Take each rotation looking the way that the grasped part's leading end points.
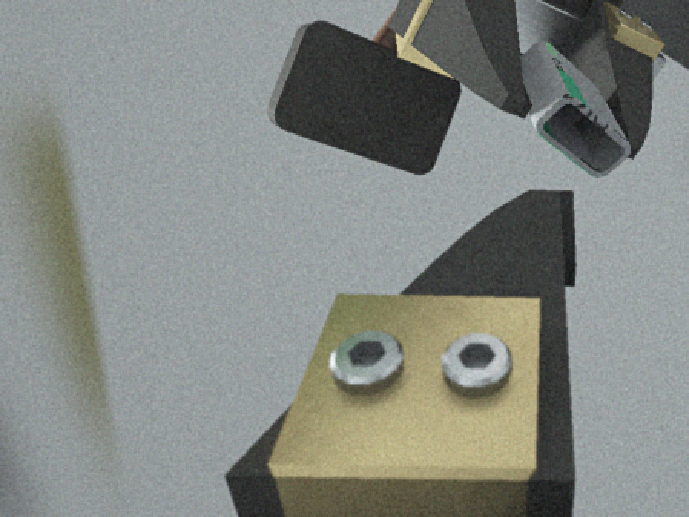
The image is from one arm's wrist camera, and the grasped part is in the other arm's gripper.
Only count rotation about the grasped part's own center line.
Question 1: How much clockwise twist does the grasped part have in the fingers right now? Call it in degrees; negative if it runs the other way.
-17
